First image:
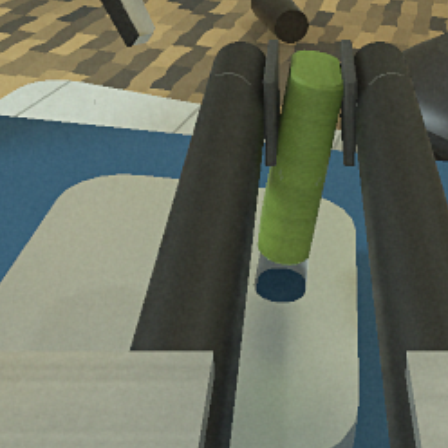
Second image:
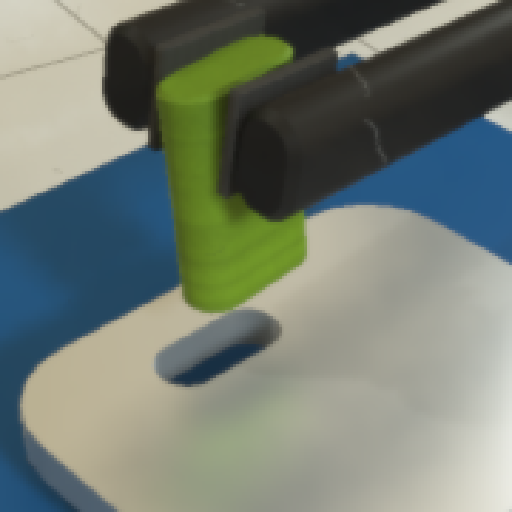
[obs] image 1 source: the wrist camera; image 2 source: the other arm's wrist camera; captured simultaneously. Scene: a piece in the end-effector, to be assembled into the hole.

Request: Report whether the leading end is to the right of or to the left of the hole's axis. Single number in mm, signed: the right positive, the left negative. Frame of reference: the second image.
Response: 3.4
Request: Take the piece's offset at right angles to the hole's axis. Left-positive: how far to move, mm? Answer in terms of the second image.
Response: 3.4 mm
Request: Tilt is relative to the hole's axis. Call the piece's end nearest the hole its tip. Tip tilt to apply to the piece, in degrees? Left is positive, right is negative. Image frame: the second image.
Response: +5.9°
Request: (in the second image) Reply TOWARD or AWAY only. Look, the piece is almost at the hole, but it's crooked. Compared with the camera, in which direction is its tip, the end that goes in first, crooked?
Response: TOWARD
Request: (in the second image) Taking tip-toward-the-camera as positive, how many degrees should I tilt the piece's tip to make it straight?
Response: -2.0 degrees
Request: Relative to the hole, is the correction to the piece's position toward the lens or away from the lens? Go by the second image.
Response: Toward the lens
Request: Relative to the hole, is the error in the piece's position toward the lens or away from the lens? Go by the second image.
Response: Away from the lens
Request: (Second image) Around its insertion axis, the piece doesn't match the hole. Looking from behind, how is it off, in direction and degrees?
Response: Counter-clockwise by 2.5°
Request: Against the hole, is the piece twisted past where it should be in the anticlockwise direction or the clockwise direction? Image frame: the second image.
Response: anticlockwise
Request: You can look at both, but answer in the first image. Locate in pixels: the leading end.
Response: [283, 236]
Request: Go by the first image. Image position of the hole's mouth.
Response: [282, 269]
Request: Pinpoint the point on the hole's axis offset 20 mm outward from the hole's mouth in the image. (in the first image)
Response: [292, 163]
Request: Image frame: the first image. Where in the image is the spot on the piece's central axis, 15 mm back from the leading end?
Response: [300, 152]
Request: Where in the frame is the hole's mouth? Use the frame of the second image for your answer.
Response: [218, 346]
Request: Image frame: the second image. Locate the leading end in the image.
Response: [246, 277]
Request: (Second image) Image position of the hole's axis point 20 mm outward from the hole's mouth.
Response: [220, 217]
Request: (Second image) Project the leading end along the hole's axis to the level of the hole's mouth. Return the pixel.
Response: [244, 332]
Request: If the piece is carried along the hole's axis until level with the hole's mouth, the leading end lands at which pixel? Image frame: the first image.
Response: [279, 284]
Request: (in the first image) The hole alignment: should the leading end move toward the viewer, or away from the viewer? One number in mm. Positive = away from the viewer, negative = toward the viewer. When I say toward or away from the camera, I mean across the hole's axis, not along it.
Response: 4.5
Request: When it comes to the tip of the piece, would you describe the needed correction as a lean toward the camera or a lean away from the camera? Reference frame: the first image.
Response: Away
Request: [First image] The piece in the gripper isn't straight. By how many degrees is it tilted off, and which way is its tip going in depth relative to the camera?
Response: 2.8°, tip toward the camera
